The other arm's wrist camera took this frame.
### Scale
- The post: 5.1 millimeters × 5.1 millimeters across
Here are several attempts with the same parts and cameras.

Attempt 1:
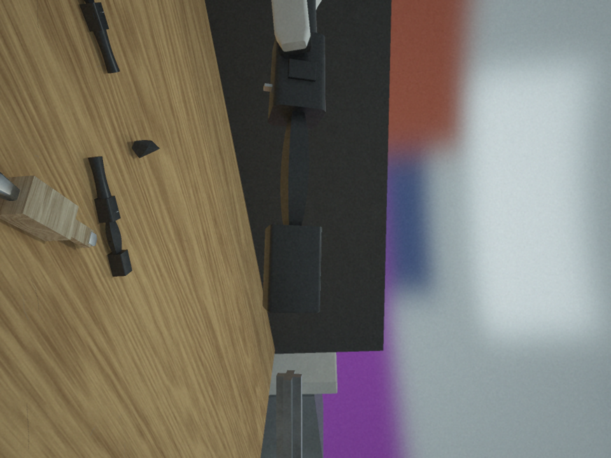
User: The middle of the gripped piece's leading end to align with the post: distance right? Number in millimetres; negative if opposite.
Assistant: -0.2
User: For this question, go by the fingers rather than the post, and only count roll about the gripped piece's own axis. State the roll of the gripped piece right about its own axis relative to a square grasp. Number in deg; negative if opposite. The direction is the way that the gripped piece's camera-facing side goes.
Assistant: 19
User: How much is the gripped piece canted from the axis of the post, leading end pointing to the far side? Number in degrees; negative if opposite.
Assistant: -7
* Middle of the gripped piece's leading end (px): (289, 309)
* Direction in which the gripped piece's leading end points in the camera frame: [-0.03, 0.99, -0.10]

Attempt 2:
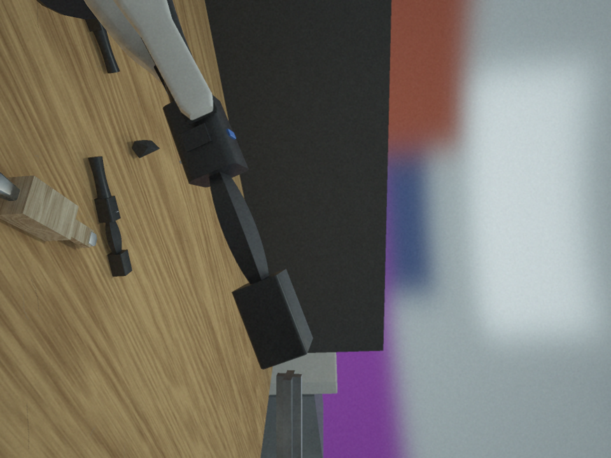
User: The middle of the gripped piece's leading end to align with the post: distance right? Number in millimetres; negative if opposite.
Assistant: 0.1
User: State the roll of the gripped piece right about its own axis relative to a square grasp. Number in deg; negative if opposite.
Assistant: -19
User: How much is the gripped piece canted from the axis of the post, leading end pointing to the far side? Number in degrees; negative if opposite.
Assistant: -4
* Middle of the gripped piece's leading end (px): (288, 353)
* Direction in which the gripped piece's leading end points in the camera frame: [0.36, 0.93, -0.03]

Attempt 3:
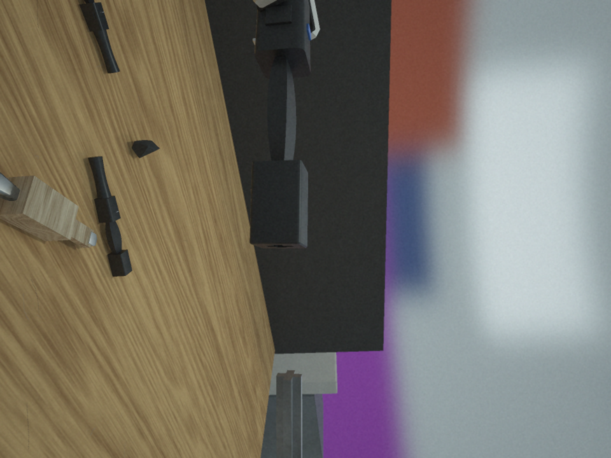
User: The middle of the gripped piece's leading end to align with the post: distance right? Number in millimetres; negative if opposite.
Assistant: 1.9
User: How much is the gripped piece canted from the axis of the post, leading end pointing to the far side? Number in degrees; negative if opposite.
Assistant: -9
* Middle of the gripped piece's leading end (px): (279, 246)
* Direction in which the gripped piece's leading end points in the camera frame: [-0.01, 0.99, -0.14]

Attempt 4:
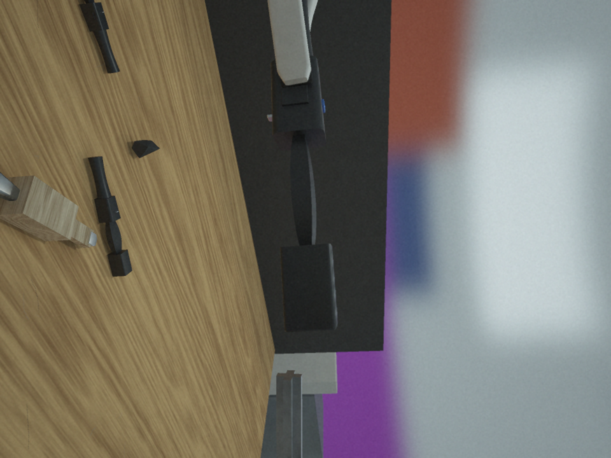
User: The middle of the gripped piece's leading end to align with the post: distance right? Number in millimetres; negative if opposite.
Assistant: -4.9
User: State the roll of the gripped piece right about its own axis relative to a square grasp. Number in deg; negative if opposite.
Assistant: 0
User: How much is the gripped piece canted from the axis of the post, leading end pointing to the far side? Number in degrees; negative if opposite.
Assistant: -9
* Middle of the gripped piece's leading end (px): (312, 327)
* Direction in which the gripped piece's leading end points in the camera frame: [0.06, 0.99, -0.13]

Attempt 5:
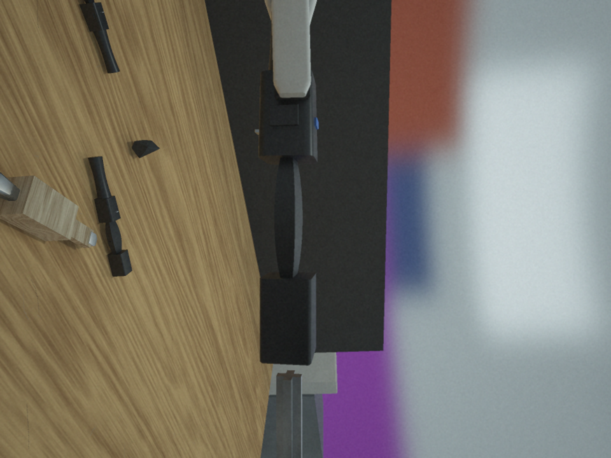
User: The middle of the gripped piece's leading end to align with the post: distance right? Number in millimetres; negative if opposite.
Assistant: 0.0
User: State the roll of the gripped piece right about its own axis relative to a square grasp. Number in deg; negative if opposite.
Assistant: -8
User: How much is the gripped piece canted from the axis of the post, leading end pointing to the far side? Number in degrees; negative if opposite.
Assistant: 0
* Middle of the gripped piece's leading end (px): (289, 355)
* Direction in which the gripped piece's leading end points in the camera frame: [0.00, 1.00, 0.02]

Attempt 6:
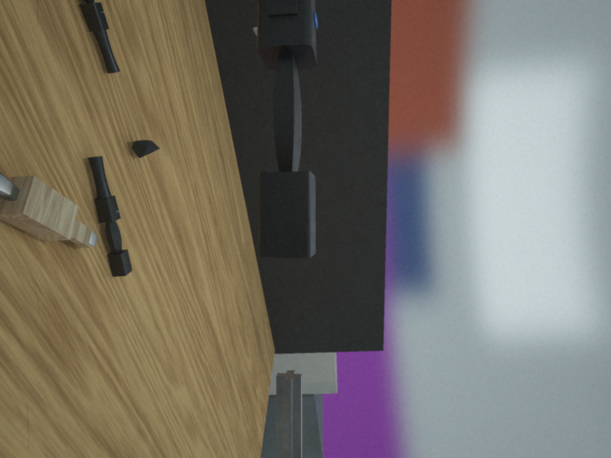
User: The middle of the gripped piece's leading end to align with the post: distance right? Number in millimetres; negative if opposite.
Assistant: 0.0
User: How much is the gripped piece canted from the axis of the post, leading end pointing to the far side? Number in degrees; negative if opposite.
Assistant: 0
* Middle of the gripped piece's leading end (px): (288, 256)
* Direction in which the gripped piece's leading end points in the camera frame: [0.00, 1.00, 0.02]

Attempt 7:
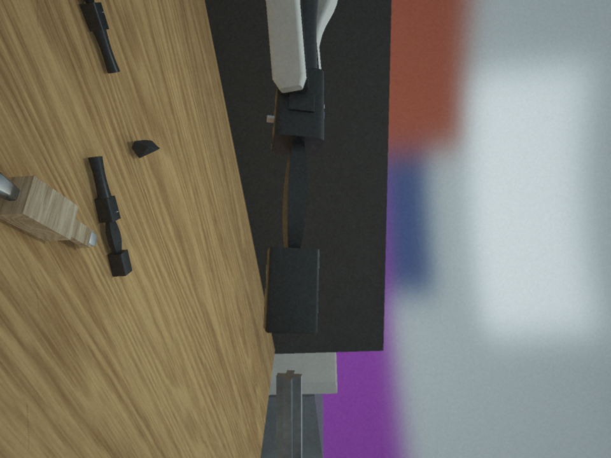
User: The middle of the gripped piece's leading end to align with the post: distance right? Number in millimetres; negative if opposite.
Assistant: 0.0
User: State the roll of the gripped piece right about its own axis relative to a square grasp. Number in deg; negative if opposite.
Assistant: 22
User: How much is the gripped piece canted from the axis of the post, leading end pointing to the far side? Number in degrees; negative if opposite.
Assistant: -11
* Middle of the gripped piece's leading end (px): (288, 331)
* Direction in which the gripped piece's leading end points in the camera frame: [-0.03, 0.98, -0.17]

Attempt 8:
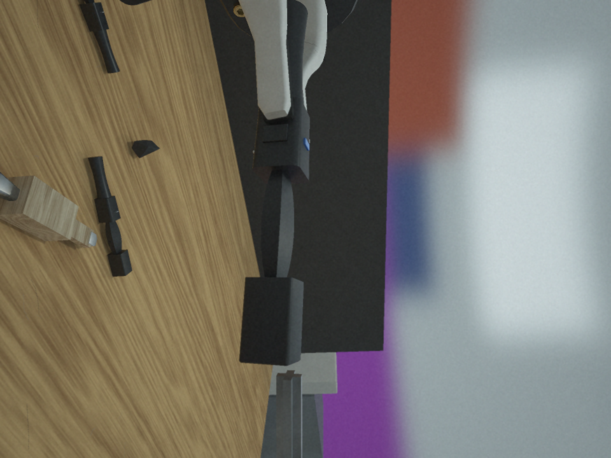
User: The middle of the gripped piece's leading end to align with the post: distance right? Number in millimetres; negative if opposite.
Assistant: 3.7
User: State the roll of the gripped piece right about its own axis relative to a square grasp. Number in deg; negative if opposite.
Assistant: 0
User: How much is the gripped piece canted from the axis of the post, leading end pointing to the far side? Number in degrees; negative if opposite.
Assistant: -14
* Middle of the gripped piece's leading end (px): (270, 361)
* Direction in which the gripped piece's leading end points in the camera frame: [-0.04, 0.97, -0.23]
